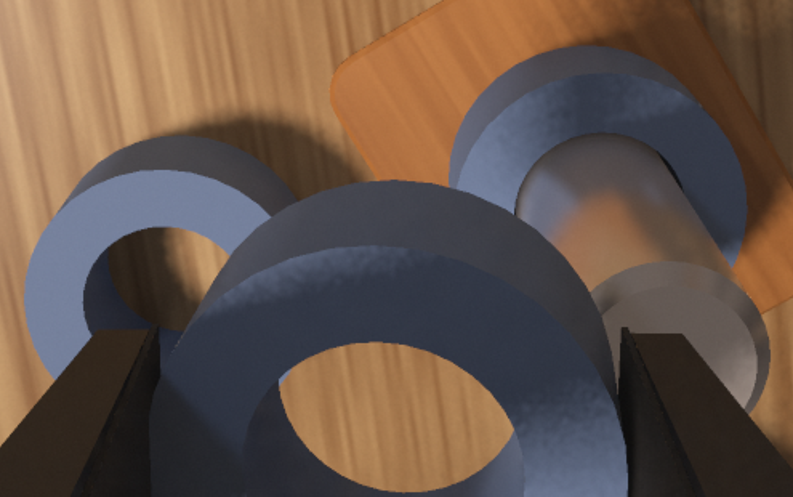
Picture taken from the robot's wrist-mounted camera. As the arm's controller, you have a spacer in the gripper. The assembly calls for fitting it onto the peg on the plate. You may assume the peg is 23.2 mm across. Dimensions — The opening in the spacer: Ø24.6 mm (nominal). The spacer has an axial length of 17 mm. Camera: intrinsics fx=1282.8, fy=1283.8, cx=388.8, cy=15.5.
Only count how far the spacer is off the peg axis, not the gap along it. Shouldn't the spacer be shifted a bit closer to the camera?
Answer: No

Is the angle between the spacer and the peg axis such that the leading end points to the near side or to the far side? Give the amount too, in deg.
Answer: Far side, 1°

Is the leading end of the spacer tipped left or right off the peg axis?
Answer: Right

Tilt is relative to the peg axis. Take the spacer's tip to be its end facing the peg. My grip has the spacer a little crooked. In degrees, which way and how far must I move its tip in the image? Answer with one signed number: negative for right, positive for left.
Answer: 6°

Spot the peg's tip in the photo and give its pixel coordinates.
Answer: (667, 369)

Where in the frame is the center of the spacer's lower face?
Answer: (400, 380)

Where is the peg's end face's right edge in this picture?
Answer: (755, 350)

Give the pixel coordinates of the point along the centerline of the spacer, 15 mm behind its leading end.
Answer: (384, 462)

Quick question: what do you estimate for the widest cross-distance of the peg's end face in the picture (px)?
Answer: 179 px

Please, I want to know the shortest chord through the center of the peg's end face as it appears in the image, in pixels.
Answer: 162 px

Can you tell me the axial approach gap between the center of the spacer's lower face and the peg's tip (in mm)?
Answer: 10.2 mm

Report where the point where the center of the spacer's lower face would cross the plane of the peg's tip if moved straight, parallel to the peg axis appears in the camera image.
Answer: (399, 333)

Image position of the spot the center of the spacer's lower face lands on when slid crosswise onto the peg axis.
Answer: (689, 418)

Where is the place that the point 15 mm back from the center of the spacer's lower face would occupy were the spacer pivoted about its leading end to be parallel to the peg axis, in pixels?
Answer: (401, 463)
